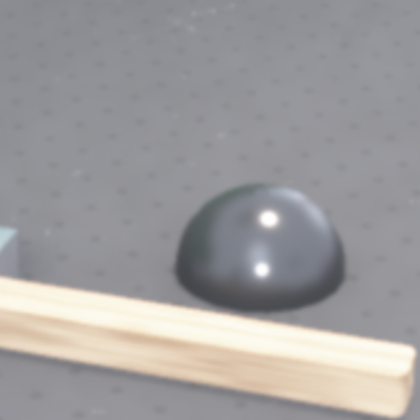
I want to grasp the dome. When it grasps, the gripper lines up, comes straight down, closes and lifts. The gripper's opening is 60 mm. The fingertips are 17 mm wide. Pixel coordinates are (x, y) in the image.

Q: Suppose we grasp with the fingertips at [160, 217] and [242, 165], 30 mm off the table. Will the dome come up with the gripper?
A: No.
